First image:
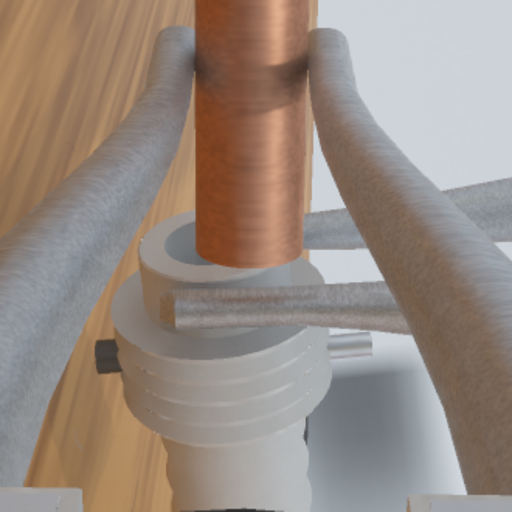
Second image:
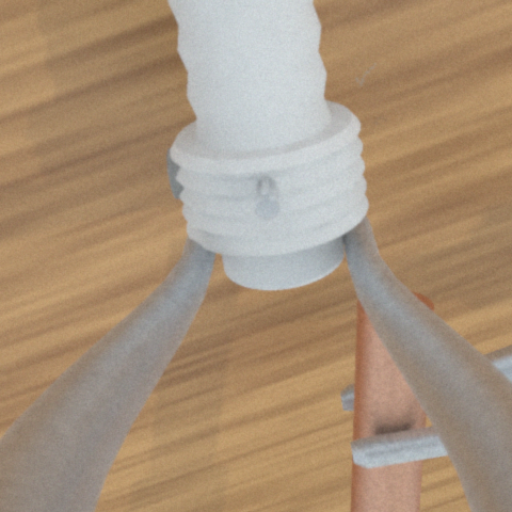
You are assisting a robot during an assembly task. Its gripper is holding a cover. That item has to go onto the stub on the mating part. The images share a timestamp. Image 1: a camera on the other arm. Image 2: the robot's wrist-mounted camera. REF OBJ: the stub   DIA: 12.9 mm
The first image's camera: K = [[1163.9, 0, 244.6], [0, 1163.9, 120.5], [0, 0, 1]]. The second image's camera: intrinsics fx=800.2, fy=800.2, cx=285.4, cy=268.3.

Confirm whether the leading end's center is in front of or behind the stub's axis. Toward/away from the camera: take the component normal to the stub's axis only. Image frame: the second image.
Behind
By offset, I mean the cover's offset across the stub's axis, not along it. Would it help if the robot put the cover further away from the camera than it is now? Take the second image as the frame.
No
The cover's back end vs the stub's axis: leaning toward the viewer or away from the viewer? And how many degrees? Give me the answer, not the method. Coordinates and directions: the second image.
Toward, 6°
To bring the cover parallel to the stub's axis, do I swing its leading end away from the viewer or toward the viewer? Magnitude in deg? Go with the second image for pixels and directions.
Toward, 6°
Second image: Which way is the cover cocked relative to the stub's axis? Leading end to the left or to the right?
Right
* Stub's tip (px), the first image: (249, 247)
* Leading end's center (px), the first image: (212, 240)
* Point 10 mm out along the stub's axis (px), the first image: (248, 324)
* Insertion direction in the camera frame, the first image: [0.01, -0.96, -0.27]
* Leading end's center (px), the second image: (284, 260)
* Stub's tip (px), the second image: (395, 304)
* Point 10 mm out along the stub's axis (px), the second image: (398, 248)
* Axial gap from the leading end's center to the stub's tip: 6.3 mm
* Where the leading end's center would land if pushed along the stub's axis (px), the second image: (284, 294)
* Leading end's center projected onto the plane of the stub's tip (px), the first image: (212, 196)
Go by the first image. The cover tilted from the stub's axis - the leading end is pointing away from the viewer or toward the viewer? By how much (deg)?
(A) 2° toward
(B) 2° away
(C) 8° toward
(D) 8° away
C
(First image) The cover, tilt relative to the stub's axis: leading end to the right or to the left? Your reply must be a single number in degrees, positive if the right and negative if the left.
-6
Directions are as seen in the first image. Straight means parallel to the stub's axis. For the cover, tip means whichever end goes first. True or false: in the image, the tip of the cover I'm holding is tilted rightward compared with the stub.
False
